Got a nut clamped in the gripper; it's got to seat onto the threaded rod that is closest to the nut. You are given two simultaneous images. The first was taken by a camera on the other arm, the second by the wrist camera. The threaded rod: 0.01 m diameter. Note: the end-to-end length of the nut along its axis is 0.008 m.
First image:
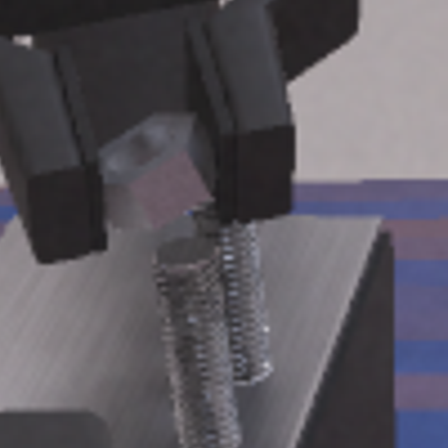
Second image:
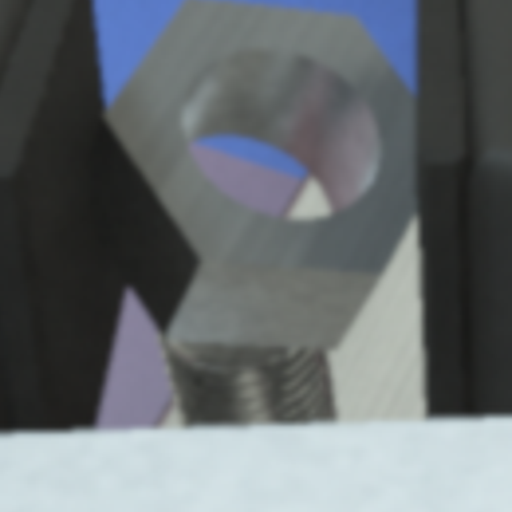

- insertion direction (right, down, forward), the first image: [0.13, 0.79, 0.59]
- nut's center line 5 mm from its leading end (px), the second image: (265, 167)

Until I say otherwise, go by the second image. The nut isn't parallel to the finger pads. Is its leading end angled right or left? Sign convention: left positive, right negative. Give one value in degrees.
20
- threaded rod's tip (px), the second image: (235, 293)
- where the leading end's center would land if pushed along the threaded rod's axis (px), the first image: (176, 250)
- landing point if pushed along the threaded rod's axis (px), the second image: (256, 302)

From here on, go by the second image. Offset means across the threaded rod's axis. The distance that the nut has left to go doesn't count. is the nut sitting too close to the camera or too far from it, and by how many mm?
too close to the camera, 0.9 mm

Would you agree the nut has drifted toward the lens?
Yes
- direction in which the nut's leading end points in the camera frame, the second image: [-0.35, 0.53, 0.77]

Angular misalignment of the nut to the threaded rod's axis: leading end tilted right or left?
left

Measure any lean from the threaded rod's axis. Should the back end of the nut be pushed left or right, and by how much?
Left, 19°
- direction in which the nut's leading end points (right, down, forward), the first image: [0.47, 0.69, 0.55]
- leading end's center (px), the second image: (241, 216)
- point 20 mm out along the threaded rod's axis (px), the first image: (168, 124)
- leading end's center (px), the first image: (168, 196)

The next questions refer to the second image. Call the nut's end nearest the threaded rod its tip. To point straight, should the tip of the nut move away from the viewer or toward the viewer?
toward
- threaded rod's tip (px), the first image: (184, 251)
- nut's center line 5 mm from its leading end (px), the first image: (153, 168)
